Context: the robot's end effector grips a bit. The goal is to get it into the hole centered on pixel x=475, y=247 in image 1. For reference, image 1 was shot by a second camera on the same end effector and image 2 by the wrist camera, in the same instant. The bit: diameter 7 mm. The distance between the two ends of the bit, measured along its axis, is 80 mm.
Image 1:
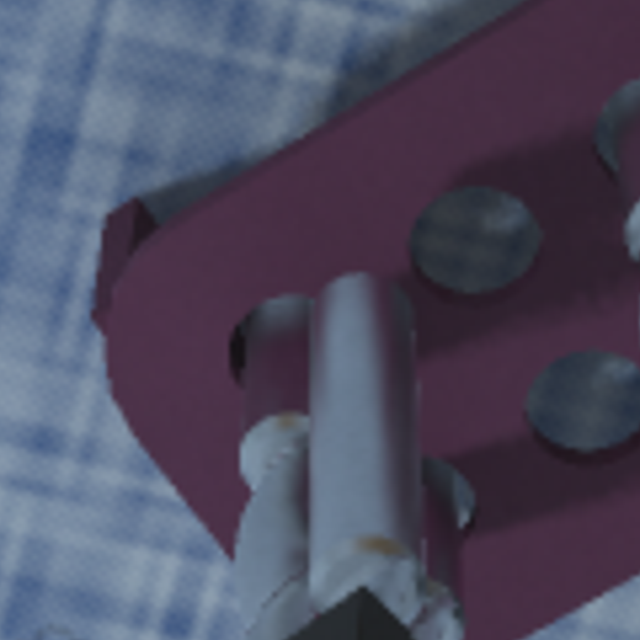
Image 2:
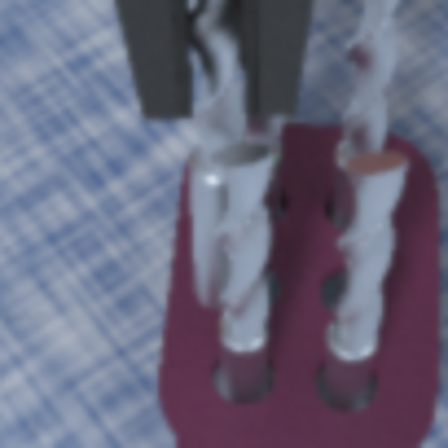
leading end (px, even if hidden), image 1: [361, 315]
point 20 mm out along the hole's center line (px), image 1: [484, 380]
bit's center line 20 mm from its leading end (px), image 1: [365, 459]
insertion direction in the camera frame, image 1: [0.02, -0.46, 0.89]
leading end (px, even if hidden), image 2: [219, 291]
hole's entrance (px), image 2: [251, 284]
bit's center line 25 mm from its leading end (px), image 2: [218, 203]
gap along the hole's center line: 10.1 mm
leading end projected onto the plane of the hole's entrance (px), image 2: [220, 321]
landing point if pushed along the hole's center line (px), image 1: [361, 250]
